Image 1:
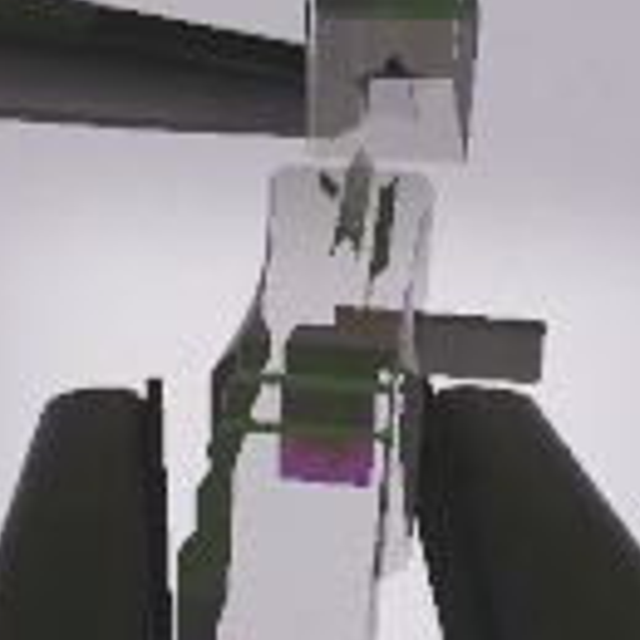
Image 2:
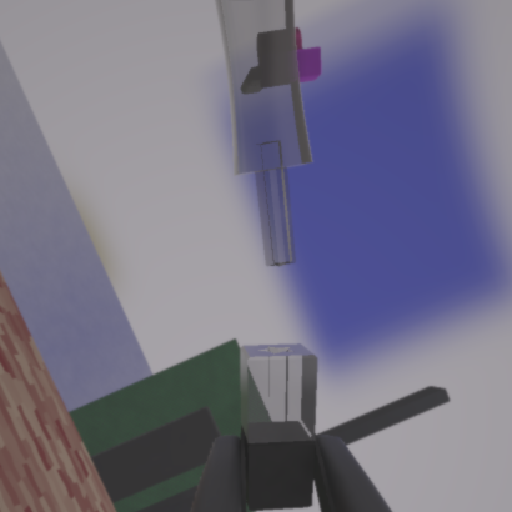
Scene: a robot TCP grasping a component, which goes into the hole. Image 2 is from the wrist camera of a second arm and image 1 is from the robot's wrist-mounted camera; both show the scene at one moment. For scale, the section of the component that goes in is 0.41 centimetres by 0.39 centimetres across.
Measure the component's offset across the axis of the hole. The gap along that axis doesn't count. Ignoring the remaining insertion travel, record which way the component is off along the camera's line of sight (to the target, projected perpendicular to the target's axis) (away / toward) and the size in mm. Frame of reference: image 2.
Toward, 2.3 mm
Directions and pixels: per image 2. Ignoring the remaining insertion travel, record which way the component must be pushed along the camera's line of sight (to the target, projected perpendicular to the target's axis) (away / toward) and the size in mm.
Away, 2.3 mm
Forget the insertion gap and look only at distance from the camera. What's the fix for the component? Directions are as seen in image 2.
Move it away from the camera.
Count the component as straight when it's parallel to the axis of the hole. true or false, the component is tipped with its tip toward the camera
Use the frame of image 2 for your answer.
false
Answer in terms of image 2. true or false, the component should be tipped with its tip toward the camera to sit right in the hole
true
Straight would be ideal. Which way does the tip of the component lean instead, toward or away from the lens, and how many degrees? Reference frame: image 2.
Away from the lens, 7°
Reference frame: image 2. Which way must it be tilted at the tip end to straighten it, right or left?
left
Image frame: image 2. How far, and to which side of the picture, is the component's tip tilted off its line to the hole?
7° to the right
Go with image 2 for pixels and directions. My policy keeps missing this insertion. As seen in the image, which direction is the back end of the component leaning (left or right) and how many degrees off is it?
Left, 7 degrees
